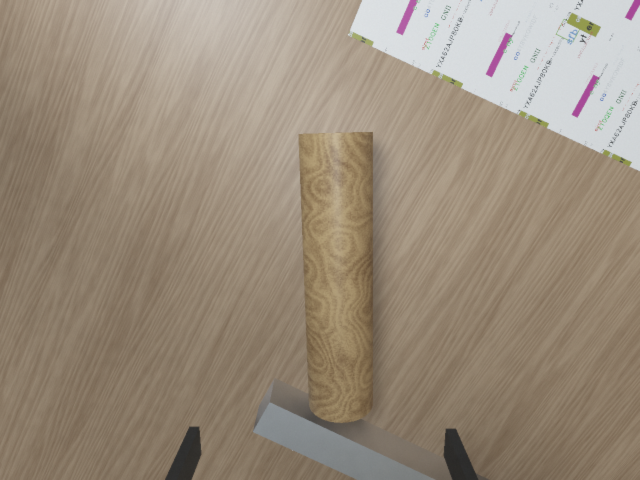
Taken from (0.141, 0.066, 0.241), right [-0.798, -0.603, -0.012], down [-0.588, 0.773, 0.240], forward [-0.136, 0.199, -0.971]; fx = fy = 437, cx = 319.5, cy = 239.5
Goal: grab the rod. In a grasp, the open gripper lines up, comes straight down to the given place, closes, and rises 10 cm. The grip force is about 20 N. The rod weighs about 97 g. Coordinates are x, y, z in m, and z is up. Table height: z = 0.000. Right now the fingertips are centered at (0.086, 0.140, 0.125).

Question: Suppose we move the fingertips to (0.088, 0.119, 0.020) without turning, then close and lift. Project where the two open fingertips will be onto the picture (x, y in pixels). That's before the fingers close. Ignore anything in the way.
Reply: (273, 275) and (414, 275)

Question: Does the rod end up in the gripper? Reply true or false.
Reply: true
